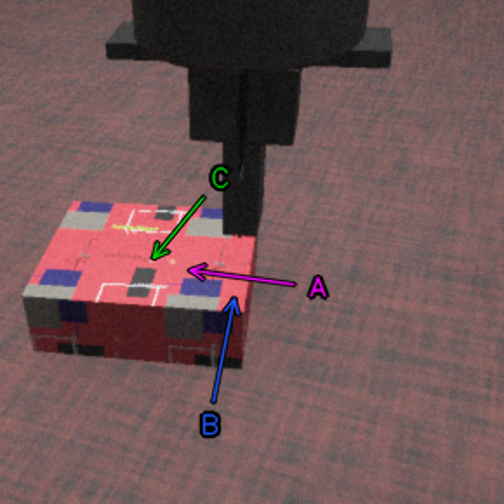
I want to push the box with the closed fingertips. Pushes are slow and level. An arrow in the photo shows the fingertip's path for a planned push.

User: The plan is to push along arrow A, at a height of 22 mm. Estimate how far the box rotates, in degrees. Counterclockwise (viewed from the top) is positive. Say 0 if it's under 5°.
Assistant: 0
